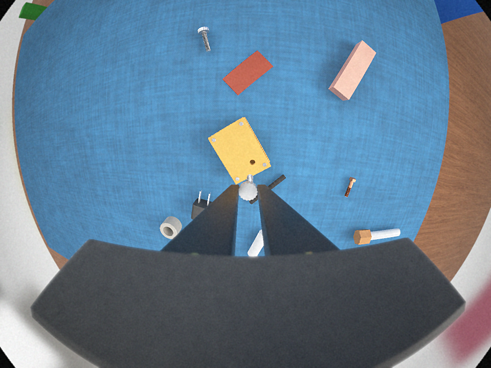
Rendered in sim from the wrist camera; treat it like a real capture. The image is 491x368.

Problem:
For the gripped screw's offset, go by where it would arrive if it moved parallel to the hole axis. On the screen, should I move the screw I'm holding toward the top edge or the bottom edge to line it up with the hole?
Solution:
top
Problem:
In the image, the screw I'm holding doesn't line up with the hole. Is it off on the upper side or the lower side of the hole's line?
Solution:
lower
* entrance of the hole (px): (252, 162)
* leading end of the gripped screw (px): (250, 177)
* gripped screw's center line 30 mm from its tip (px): (248, 189)
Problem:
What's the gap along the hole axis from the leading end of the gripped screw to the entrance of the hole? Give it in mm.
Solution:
Hard to tell from nearly end-on: roughly 26 to 48 mm. A look from the side would settle it.
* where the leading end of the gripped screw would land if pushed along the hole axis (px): (251, 165)
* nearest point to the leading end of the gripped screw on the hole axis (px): (250, 172)
